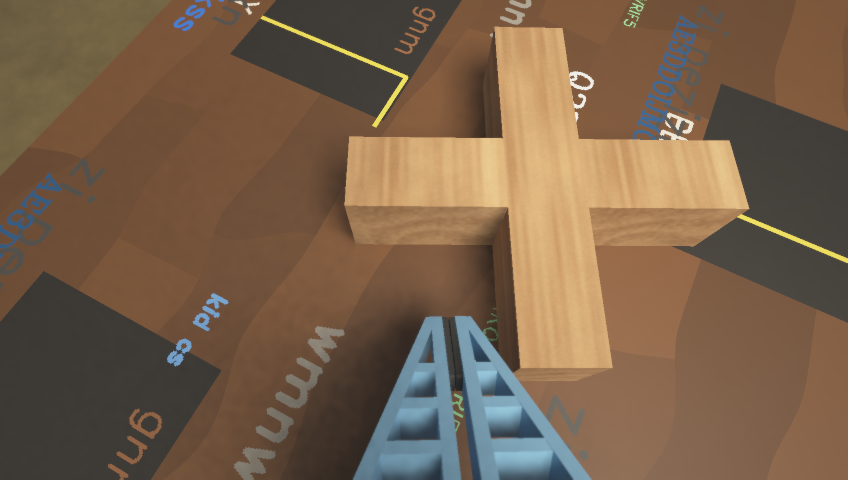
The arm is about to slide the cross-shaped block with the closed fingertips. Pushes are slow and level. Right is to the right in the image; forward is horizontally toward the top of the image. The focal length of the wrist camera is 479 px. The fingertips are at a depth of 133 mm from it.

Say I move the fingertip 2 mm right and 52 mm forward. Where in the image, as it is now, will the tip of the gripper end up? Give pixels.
[451, 163]

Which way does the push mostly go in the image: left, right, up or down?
up

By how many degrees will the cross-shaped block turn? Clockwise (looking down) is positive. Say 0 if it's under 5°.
17

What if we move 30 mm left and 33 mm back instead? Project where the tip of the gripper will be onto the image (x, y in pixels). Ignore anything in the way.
[332, 454]

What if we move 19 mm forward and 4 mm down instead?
[446, 262]

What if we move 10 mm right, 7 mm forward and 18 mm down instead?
[476, 315]

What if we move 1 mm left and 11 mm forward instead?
[442, 284]

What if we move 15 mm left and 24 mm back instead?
[393, 413]

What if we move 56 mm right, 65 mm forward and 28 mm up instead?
[651, 71]
